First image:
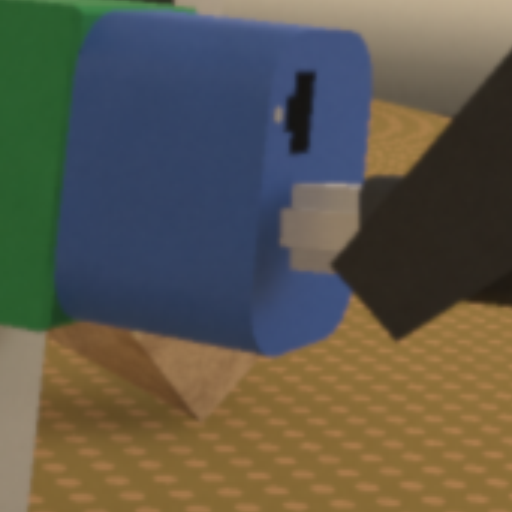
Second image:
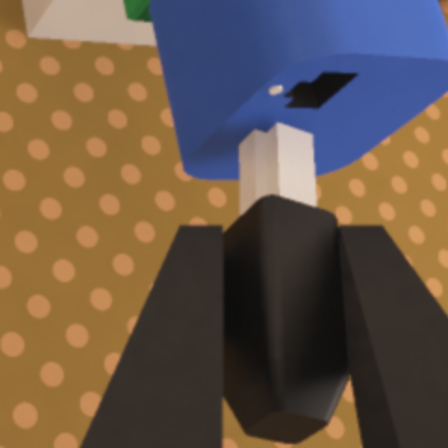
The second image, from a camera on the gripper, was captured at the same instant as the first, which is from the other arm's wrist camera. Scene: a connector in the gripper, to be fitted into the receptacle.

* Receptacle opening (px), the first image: [302, 112]
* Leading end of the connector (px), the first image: [306, 225]
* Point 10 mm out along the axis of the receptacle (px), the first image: [366, 120]
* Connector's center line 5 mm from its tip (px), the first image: [333, 227]
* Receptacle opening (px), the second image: [321, 90]
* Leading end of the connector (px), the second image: [276, 145]
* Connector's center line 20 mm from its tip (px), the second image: [279, 252]
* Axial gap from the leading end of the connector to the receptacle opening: 1.9 mm
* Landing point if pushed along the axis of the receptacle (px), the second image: [273, 135]
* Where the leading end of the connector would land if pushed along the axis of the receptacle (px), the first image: [294, 223]
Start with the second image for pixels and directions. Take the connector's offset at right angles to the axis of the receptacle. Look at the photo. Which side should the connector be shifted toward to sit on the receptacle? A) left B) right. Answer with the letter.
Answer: B
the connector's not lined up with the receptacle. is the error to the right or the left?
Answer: to the left
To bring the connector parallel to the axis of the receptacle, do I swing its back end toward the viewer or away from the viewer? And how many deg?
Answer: Away, 15 degrees
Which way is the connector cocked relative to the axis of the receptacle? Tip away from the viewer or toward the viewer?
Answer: Away
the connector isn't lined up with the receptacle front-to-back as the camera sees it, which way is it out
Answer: back, away from the camera
